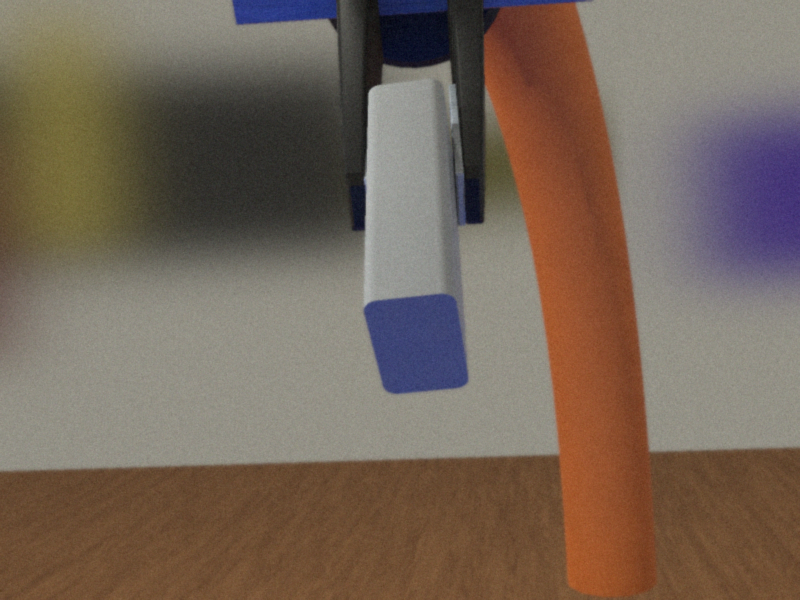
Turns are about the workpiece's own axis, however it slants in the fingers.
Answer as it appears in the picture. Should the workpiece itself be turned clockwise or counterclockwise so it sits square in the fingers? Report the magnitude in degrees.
4.3 deg clockwise

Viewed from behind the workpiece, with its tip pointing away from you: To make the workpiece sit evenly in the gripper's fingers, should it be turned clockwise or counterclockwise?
Counterclockwise

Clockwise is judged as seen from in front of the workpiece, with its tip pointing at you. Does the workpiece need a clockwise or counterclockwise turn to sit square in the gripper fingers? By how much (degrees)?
4.3 deg clockwise

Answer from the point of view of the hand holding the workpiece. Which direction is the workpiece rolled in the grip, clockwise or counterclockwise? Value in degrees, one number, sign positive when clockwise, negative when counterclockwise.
4.3
